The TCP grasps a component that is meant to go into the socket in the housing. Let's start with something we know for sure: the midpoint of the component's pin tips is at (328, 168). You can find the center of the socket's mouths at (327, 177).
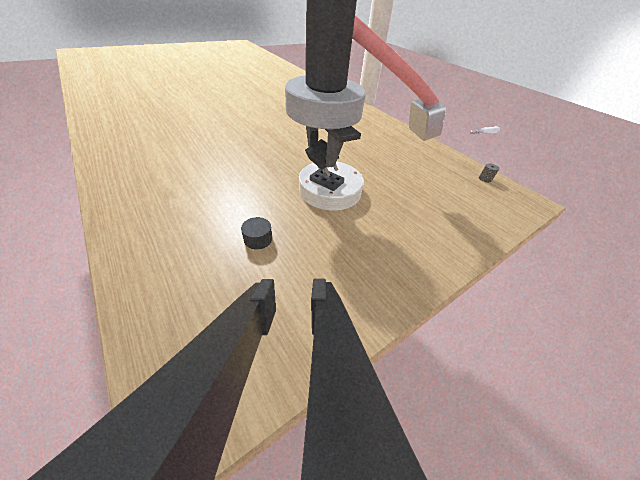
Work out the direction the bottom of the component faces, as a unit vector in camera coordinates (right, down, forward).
[0.35, 0.57, 0.74]

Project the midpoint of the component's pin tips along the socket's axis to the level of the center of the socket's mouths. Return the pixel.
(327, 176)

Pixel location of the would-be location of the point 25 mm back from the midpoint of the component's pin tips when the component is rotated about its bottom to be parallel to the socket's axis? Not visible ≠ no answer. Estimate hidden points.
(329, 150)

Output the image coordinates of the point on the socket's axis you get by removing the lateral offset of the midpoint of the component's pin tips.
(328, 168)

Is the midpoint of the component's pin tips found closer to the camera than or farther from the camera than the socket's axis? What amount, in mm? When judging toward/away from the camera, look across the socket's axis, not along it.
Hard to tell from this view: probably between 8.0 mm closer and 2.0 mm farther. A closer look or another angle would help.

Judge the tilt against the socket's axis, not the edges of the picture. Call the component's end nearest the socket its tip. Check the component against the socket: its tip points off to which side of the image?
Right

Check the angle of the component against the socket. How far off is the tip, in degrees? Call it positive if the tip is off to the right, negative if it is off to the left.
+24°

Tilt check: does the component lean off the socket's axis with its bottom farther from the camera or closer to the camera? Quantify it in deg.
farther, 6°

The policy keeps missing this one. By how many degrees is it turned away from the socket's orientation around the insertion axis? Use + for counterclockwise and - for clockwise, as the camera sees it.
-27°

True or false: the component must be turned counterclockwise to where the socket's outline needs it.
True
